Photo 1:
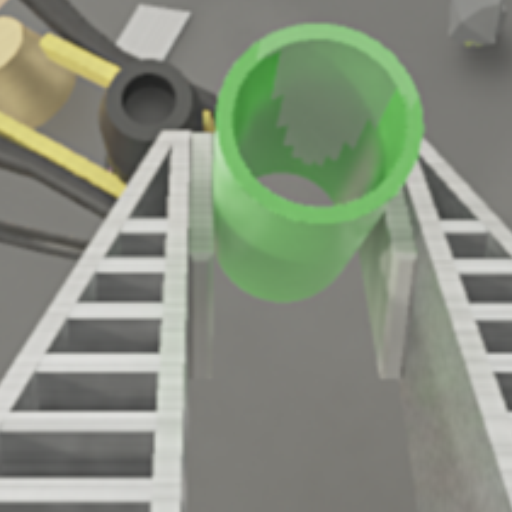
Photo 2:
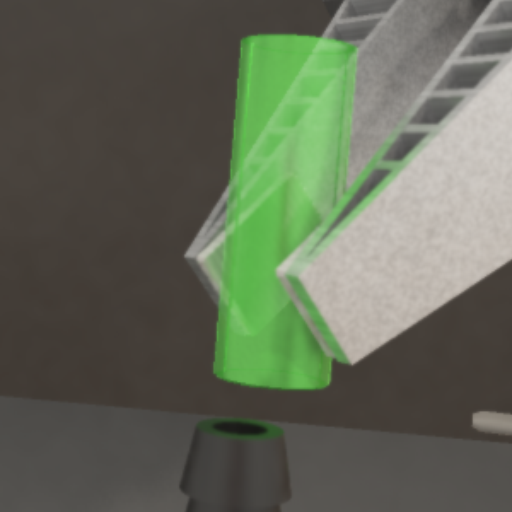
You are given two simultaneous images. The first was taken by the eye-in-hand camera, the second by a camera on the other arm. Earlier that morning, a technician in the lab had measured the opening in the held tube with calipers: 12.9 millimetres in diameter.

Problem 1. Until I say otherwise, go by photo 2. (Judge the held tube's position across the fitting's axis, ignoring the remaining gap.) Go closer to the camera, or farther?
Closer.

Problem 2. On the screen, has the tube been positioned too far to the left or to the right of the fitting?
It has been positioned too far to the right.

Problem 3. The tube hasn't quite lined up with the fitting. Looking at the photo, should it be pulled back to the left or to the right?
It should be pulled back to the left.

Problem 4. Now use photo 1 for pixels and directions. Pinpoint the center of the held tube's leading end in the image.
(281, 231)

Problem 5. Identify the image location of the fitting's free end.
(148, 99)

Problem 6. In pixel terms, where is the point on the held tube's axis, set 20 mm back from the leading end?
(295, 191)

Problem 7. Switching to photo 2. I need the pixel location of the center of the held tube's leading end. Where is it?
(271, 378)

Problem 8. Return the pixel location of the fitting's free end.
(240, 428)

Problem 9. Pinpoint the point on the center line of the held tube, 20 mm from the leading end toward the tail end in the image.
(284, 226)

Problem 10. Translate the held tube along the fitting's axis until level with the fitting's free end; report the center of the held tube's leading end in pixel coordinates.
(270, 393)

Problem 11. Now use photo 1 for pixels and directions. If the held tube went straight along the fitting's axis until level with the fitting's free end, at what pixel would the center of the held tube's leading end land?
(280, 234)

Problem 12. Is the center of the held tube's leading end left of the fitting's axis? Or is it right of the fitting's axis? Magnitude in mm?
15 mm right

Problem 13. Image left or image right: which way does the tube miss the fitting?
Image right

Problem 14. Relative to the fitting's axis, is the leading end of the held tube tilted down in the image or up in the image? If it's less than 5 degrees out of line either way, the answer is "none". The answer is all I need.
none
